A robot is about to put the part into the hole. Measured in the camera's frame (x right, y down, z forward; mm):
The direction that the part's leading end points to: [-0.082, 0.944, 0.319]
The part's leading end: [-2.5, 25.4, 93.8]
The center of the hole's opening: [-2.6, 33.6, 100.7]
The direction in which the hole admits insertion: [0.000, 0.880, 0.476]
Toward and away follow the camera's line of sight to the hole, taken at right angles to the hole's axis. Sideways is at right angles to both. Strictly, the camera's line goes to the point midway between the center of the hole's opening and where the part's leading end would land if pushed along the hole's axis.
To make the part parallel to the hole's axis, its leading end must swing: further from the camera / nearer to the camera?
Further
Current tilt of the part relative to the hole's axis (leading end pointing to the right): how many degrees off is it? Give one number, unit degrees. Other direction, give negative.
-5
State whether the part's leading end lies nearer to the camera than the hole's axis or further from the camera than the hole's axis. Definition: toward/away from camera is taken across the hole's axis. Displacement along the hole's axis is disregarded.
Nearer
